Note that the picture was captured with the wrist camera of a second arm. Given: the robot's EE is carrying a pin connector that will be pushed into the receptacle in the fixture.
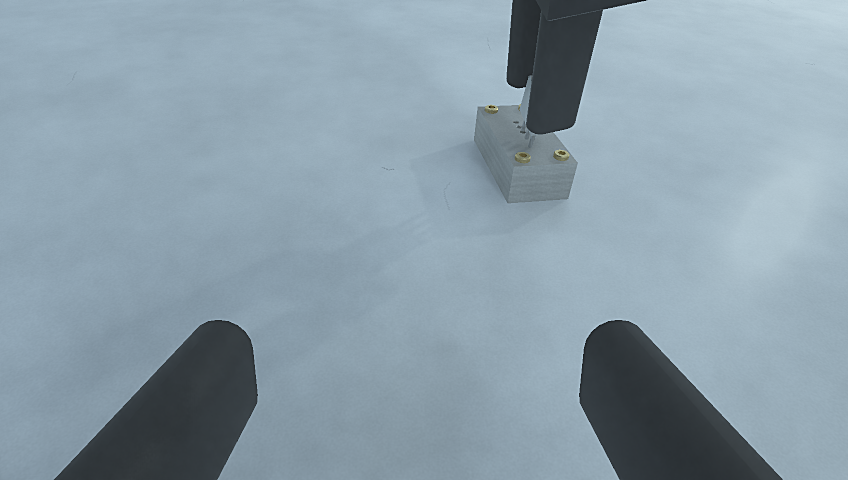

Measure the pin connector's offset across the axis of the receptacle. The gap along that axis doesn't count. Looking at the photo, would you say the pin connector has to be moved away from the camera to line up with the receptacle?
Yes
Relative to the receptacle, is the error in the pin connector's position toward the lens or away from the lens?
Toward the lens
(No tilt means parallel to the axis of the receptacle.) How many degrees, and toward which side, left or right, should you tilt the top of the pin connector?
5 degrees, left
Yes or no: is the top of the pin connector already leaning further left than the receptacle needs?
no
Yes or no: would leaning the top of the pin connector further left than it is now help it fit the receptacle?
yes
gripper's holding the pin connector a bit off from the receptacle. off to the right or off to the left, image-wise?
to the right
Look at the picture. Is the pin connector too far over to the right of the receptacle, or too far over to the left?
right
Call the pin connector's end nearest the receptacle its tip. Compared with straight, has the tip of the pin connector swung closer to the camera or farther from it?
farther
